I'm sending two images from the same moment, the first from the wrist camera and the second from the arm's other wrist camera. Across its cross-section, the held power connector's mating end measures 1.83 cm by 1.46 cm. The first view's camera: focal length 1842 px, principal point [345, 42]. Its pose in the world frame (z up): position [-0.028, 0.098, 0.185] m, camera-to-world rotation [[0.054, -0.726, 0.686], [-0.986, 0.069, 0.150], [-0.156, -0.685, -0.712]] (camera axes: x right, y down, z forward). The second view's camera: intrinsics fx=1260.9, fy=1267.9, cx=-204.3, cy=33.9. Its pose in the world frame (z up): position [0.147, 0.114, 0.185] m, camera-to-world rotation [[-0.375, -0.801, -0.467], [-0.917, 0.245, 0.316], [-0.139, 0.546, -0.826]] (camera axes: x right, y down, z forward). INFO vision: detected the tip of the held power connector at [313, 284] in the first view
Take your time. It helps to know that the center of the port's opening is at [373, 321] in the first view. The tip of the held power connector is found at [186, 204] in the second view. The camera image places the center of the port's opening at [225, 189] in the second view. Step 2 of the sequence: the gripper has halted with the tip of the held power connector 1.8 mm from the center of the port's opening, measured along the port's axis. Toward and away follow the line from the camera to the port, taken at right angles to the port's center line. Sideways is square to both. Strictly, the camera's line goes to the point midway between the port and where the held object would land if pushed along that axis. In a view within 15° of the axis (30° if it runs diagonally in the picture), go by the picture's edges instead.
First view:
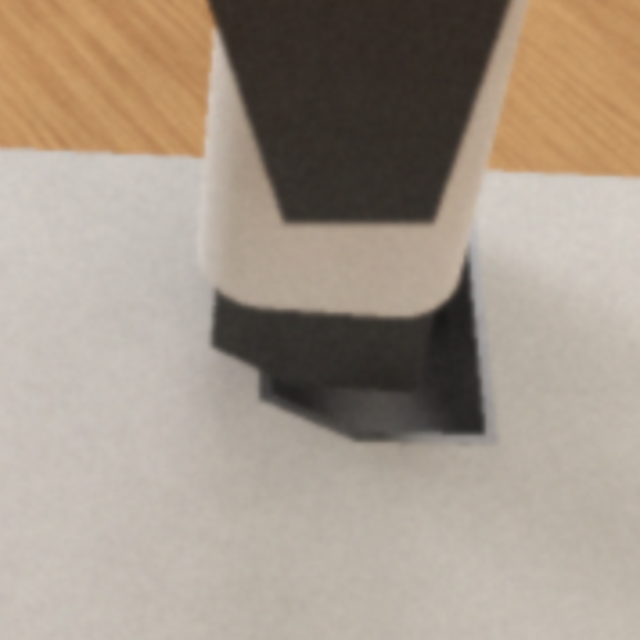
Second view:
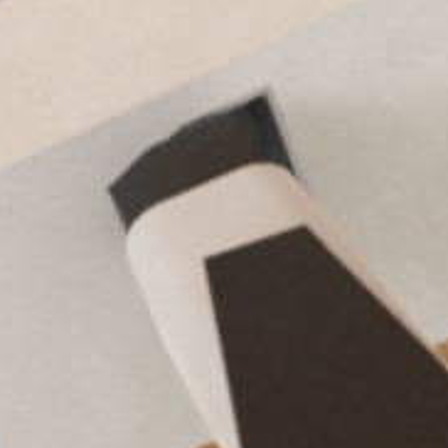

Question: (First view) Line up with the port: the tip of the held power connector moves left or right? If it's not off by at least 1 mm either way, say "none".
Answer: Right
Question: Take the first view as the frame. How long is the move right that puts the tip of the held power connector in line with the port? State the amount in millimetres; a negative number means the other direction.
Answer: 5
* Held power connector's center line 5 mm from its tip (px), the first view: [320, 242]
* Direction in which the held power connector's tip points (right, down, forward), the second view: [-0.10, -0.44, 0.89]
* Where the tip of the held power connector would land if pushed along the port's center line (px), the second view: [180, 194]
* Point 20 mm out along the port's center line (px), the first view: [408, 144]
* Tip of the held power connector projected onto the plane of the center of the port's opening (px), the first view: [311, 298]
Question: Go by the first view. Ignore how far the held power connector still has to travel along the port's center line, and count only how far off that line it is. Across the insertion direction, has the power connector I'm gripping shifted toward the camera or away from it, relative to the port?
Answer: It has shifted away from the camera.
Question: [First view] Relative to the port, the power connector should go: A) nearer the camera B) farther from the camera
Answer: A
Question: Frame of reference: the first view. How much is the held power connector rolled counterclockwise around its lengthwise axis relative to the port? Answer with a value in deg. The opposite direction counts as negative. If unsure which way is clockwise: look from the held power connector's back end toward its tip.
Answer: -2
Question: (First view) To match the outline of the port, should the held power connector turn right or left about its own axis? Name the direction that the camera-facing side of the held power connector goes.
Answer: Right
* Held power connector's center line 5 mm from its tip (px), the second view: [204, 230]
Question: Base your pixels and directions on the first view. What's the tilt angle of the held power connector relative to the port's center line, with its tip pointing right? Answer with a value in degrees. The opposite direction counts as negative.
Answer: 0
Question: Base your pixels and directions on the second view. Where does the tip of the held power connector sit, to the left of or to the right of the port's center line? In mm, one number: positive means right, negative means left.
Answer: -4
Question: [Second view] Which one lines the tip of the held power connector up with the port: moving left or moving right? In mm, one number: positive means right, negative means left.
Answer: 4
